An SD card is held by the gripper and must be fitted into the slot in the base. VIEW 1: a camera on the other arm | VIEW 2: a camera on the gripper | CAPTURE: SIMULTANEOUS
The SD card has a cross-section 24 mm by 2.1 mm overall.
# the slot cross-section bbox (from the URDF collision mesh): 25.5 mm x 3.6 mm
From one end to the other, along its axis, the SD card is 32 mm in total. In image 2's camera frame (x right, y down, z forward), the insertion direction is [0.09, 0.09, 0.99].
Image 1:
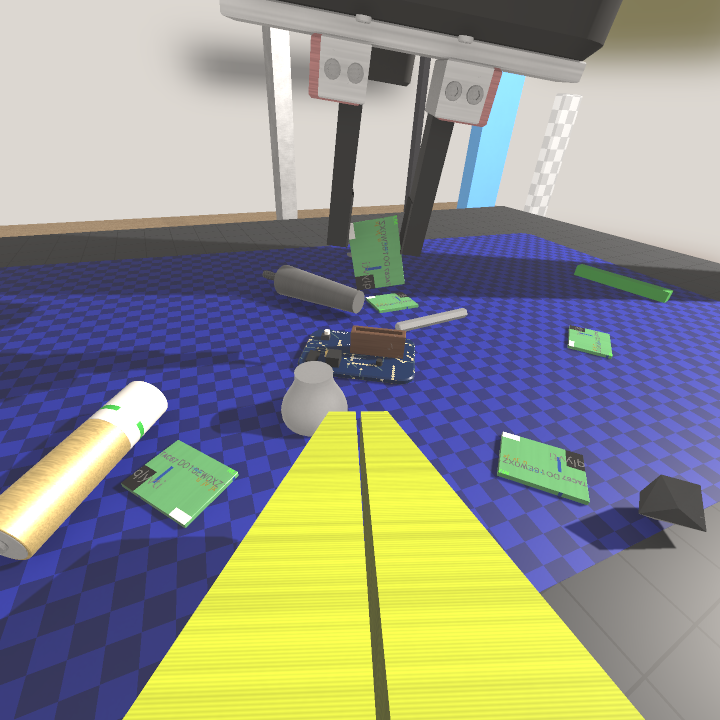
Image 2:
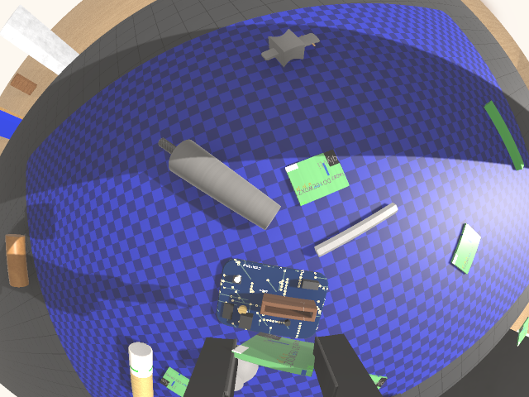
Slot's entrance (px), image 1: (378, 330)
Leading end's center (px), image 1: (380, 287)
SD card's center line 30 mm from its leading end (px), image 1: (372, 224)
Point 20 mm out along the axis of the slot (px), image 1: (381, 296)
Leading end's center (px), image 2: (287, 340)
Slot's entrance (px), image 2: (288, 312)
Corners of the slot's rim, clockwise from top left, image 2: (265, 305), (313, 312), (311, 318), (264, 311)
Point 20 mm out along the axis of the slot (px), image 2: (290, 330)
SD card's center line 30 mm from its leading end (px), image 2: (271, 362)
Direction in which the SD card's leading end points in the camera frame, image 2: [0.27, 0.38, 0.88]
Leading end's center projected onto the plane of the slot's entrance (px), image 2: (286, 315)
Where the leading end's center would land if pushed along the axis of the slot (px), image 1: (376, 332)
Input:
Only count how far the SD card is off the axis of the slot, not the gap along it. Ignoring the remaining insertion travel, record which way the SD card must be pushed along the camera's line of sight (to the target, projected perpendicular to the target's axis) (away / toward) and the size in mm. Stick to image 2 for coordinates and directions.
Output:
Toward, 2 mm
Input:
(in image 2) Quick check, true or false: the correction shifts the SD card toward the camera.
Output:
True
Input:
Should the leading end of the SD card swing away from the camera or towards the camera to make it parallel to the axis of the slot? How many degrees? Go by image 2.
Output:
Towards, 18 degrees
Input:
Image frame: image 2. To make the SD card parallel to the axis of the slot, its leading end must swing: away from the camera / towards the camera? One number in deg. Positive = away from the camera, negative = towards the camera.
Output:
-18
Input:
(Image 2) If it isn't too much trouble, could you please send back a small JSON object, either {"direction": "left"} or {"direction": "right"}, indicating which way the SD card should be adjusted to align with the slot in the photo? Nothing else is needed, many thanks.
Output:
{"direction": "right"}
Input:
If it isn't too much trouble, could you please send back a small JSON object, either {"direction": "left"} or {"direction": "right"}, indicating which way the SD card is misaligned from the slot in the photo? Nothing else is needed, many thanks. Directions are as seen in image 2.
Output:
{"direction": "left"}
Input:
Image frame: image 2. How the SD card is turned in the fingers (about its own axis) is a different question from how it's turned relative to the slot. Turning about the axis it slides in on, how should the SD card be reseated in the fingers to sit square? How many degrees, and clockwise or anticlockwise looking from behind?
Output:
12 degrees anticlockwise
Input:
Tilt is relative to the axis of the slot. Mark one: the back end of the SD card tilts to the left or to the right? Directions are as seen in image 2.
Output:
left
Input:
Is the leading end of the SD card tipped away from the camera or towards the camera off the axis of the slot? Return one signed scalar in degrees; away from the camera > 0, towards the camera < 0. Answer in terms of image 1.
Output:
-16
